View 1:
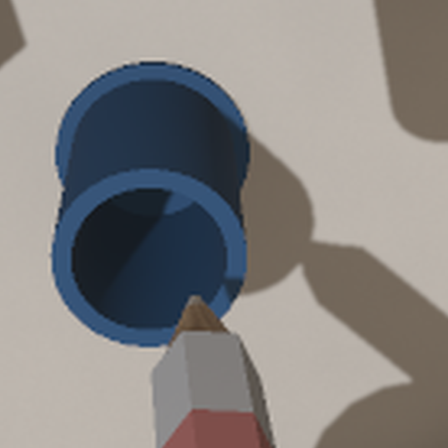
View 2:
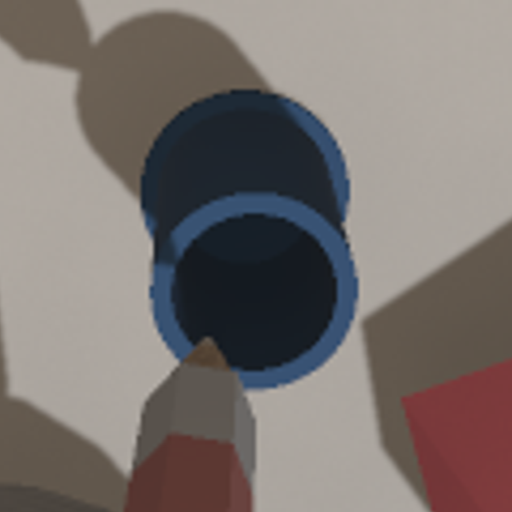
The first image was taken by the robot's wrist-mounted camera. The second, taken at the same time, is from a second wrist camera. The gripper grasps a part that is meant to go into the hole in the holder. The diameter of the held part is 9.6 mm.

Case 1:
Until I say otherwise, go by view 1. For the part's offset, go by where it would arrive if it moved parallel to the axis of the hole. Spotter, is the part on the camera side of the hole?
Yes
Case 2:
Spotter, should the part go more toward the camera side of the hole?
No
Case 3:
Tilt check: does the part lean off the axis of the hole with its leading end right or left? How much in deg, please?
Left, 2 degrees
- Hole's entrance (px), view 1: (149, 260)
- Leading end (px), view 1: (195, 299)
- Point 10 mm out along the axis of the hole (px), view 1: (148, 293)
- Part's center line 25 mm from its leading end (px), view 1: (210, 402)
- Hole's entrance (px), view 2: (254, 293)
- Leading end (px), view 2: (207, 342)
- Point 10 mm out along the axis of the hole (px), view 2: (257, 323)
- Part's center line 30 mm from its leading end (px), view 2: (194, 460)
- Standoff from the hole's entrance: 14.2 mm
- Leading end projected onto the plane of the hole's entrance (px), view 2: (206, 298)
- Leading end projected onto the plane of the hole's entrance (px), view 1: (193, 251)
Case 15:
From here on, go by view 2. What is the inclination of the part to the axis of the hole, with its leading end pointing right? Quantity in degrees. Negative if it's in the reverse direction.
2
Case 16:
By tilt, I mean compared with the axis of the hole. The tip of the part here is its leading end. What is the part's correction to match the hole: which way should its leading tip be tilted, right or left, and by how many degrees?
Left, 2 degrees
